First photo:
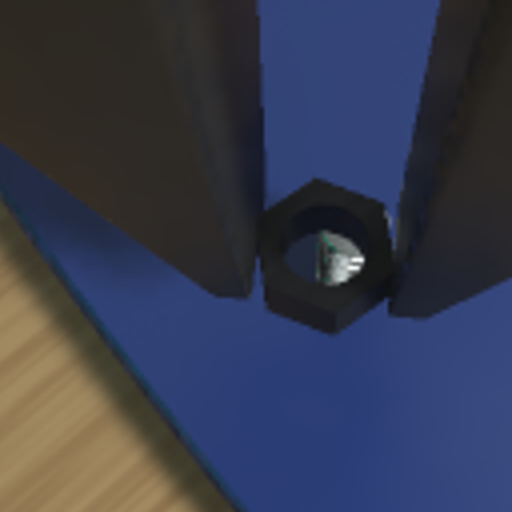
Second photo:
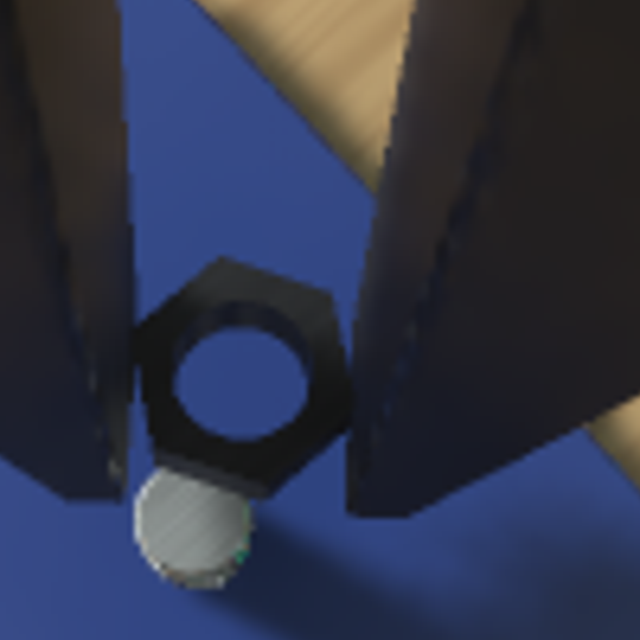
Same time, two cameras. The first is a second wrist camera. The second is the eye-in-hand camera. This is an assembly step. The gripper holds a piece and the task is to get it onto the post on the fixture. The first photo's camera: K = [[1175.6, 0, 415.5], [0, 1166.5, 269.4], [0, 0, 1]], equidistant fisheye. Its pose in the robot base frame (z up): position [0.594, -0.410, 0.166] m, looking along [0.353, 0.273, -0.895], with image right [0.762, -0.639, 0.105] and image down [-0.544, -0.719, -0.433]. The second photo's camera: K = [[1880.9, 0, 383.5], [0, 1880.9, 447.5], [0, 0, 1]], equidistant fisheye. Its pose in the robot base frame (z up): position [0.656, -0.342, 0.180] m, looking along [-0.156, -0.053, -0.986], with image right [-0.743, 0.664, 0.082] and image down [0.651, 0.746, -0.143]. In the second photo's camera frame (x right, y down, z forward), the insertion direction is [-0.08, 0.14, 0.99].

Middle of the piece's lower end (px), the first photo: (323, 270)
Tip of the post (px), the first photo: (355, 224)
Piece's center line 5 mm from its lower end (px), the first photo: (324, 255)
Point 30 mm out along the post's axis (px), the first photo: (371, 101)
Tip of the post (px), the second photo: (192, 517)
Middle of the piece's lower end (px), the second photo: (241, 393)
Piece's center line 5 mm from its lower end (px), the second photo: (242, 379)
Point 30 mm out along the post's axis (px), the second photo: (184, 469)
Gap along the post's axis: 4.7 mm
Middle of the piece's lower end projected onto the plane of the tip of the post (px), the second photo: (240, 402)
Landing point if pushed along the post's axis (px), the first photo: (322, 286)

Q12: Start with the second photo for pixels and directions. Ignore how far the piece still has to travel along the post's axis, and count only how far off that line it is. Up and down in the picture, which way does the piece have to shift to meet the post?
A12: Down

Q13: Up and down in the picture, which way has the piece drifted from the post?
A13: Up

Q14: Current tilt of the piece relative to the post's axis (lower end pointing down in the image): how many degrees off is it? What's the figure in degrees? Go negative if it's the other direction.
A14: 3

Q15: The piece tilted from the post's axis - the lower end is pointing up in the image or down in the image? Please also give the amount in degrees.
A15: 3° down
